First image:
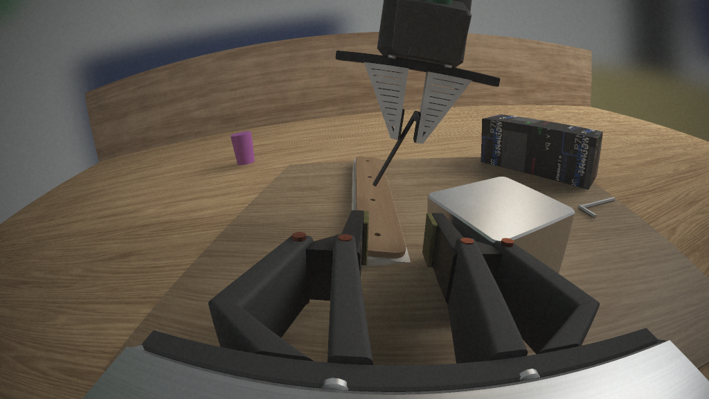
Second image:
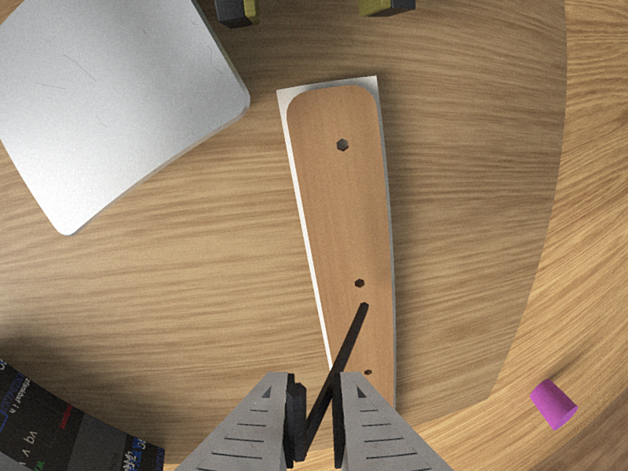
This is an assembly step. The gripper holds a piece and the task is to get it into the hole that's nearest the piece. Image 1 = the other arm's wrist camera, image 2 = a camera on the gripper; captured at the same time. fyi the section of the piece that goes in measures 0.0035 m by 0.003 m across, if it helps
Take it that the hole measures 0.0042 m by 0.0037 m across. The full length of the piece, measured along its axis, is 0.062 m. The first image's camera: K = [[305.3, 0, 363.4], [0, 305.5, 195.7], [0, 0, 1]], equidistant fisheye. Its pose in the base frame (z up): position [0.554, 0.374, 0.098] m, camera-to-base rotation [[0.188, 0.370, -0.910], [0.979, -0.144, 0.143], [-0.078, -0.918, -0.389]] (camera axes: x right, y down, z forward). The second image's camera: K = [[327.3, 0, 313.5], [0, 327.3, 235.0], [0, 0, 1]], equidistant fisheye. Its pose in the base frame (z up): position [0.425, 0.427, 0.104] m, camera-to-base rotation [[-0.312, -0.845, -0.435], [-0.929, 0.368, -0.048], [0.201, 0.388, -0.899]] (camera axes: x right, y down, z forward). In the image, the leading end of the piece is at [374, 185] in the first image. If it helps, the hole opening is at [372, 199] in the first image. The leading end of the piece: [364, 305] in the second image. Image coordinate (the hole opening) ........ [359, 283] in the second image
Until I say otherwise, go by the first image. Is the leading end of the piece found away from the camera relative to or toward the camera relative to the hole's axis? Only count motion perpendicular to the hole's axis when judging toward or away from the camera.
away
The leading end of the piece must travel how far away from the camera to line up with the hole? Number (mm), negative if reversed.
-2.3
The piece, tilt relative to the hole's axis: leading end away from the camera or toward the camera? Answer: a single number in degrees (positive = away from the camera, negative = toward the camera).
5
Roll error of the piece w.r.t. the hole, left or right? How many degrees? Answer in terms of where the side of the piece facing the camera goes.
Unclear from this view: probably between 13 degrees left and 17 degrees right. I'd look again from closer, or from another side.
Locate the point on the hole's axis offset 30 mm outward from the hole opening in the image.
[378, 160]
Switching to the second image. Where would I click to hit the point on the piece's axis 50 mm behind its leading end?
[315, 418]
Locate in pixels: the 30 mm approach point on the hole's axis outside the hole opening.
[371, 339]
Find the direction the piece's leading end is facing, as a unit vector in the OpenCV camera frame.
[0.34, -0.34, 0.87]
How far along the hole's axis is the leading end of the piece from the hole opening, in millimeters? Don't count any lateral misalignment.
10.6 mm
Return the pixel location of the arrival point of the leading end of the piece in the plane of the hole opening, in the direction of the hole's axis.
[360, 288]
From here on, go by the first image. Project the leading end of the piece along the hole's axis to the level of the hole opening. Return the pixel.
[372, 198]
